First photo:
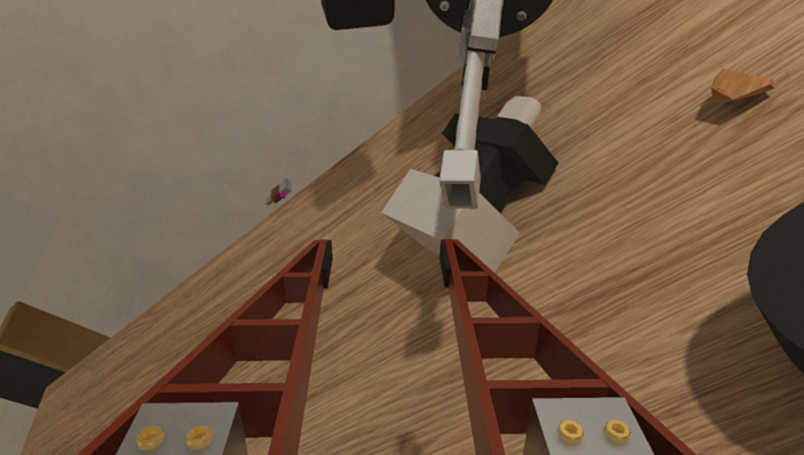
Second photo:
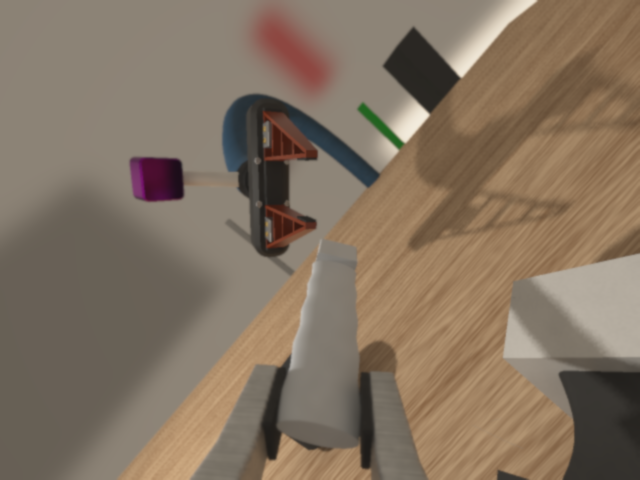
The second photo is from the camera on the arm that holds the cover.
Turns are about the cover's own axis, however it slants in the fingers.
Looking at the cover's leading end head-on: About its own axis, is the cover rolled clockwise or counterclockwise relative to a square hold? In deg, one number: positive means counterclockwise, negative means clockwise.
13

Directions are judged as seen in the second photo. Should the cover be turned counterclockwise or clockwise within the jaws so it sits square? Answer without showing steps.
Counterclockwise
